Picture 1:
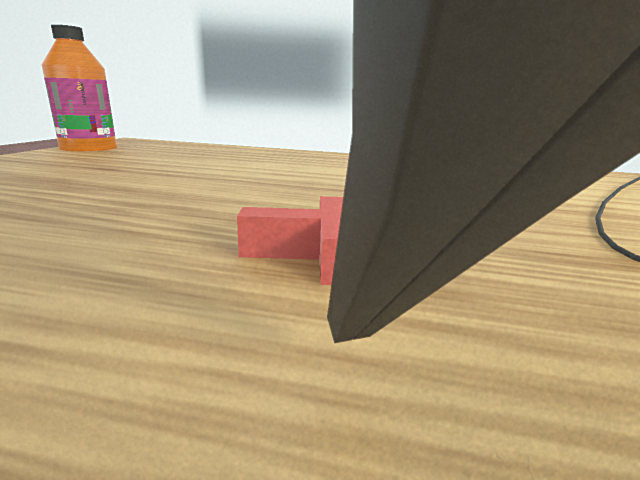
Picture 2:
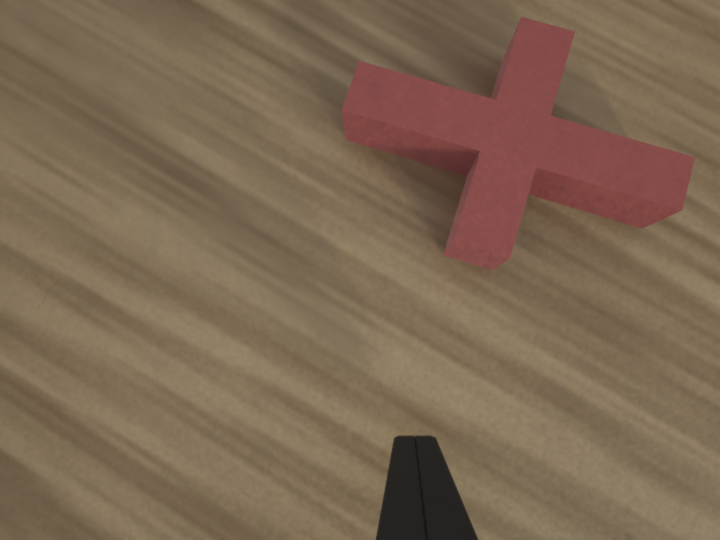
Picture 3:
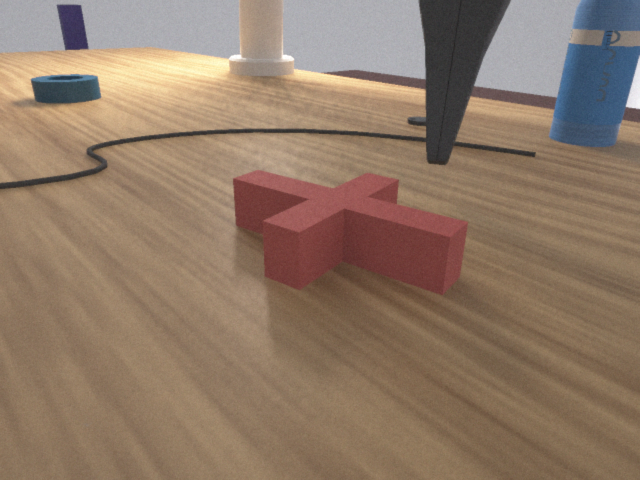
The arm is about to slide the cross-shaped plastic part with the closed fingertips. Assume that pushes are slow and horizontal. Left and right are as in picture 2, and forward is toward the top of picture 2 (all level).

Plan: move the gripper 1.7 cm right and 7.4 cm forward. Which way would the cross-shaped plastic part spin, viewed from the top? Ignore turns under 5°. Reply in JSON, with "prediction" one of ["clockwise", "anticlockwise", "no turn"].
{"prediction": "clockwise"}

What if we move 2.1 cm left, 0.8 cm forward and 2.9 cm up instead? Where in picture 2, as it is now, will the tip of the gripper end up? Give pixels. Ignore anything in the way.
(323, 426)

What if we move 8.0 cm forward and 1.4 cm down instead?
(406, 162)
